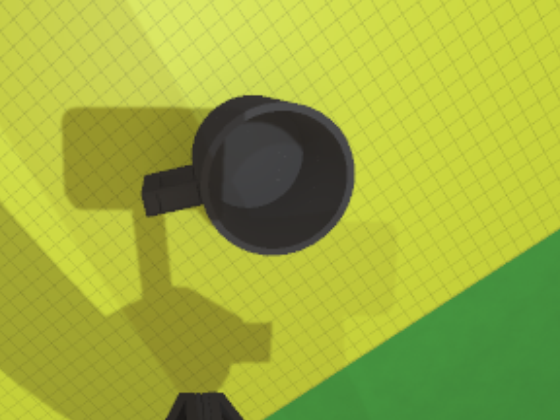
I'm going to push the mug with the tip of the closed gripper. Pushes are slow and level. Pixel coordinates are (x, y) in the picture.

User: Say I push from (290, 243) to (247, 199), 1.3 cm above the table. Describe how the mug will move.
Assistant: It slides, and turns clockwise by about 25° (seen from above).
